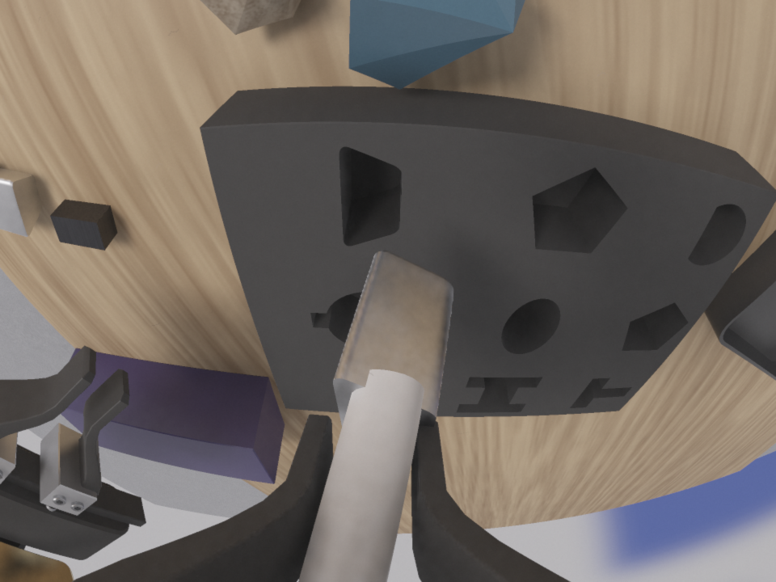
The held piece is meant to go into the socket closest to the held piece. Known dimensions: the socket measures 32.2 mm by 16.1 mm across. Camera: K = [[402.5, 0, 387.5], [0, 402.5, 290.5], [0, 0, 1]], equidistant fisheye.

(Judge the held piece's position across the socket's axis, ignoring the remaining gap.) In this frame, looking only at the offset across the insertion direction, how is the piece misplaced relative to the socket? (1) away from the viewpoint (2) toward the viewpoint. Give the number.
1
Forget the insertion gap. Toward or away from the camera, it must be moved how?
Toward the camera
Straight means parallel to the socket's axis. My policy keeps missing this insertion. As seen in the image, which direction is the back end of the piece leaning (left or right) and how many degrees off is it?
Left, 10 degrees
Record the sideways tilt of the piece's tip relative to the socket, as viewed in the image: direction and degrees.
Right, 10°
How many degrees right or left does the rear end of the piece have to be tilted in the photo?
10° right.
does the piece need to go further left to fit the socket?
yes
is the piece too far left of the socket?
no
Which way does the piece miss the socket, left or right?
right
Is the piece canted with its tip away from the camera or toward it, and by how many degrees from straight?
Tip toward the camera, 2°
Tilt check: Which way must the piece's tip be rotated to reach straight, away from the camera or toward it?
The tip must be rotated 2° away from the camera.
